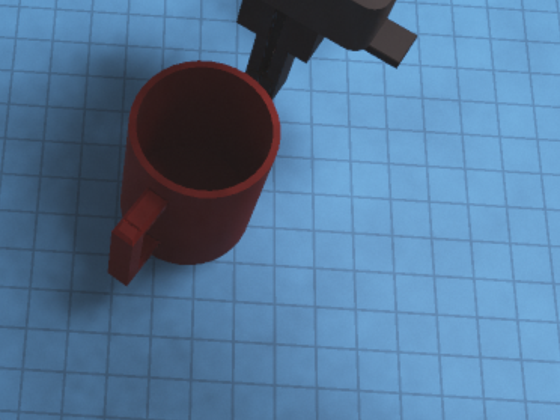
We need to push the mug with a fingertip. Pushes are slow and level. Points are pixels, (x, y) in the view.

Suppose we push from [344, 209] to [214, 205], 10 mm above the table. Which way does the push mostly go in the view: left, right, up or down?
left

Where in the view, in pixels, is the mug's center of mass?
[185, 181]

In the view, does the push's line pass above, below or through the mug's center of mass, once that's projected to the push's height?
Through it

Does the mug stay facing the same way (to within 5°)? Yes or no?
Yes
